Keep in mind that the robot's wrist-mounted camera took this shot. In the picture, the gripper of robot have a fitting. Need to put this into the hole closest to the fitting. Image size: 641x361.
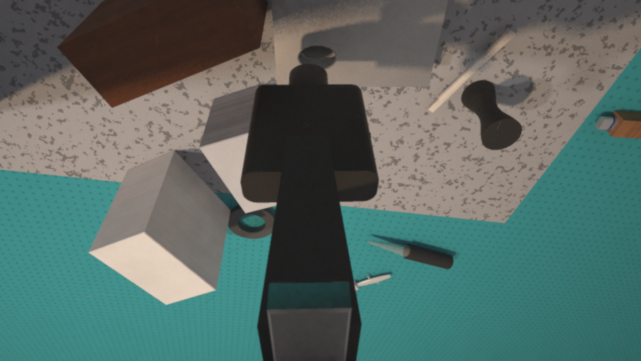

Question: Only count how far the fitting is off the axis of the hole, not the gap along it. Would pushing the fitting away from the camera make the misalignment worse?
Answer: No

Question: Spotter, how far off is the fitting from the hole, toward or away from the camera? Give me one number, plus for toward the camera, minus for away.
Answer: +2.6 mm

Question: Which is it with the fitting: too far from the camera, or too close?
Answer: Too close to the camera, 2.6 mm.

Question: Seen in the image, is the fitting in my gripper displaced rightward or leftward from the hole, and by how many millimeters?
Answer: Leftward, 5.4 mm

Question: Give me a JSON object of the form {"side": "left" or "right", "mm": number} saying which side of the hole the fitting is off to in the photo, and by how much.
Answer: {"side": "left", "mm": 5.4}
